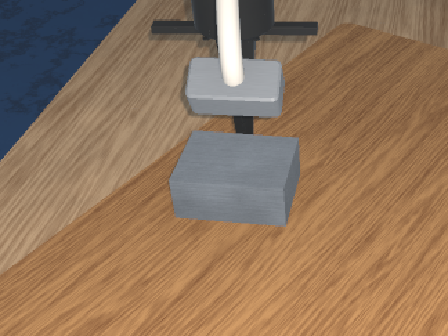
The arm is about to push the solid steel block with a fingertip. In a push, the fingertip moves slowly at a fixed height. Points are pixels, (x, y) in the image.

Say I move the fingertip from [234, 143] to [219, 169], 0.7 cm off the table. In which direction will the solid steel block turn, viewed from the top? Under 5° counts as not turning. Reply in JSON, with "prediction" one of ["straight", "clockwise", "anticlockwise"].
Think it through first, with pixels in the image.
In the image, it goes mostly down.
The center of mass is at [238, 176]. Projected to the push's height, it's at [239, 187].
The push's line passes left of the center of mass.
Pushing down, left of the center of mass, turns it counterclockwise.
Answer: {"prediction": "anticlockwise"}
